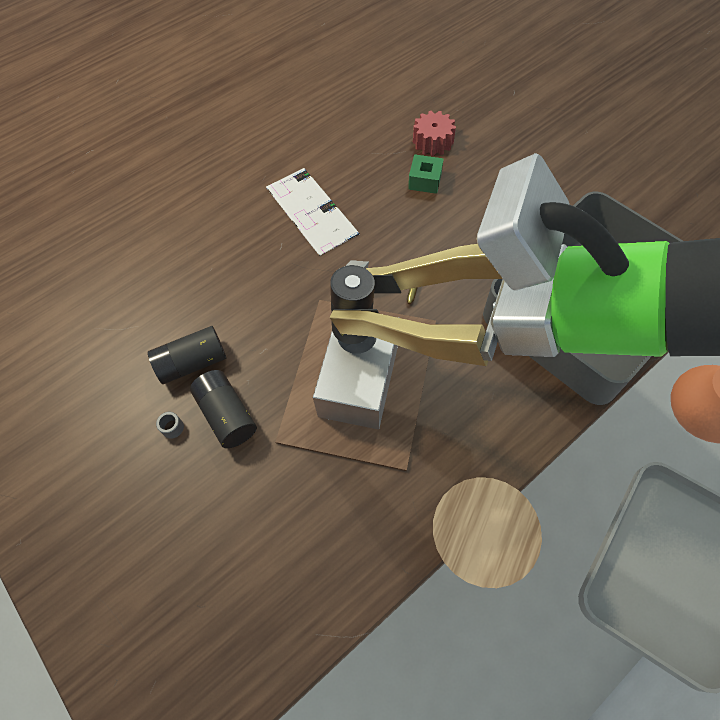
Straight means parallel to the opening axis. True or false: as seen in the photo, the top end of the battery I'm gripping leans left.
False
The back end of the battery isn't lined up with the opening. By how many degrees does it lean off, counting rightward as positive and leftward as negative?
+4°
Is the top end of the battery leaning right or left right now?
Right
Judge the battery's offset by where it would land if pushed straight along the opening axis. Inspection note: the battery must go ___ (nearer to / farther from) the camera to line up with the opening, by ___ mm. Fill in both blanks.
Nearer to, 2 mm
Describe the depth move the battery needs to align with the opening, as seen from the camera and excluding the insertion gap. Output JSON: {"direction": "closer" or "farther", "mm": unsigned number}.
{"direction": "closer", "mm": 2}
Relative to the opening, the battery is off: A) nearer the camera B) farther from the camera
B
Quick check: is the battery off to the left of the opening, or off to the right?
It's off to the left.
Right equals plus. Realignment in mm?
4 mm
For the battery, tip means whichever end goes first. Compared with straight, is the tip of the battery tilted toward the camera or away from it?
The tip is tilted 3° toward the camera.
